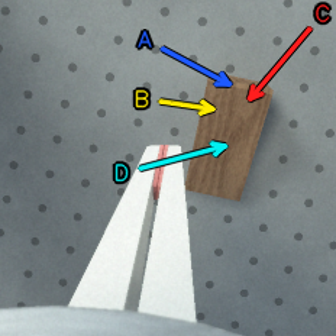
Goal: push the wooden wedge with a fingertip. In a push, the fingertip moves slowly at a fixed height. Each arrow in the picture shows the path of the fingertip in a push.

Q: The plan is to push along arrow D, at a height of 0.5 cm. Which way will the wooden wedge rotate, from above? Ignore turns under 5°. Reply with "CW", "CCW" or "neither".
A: CCW

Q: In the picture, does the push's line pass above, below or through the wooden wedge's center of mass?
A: Below it

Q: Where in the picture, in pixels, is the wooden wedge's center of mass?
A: [228, 124]

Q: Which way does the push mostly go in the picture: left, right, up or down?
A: right

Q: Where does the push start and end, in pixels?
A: From [140, 168] to [224, 146]
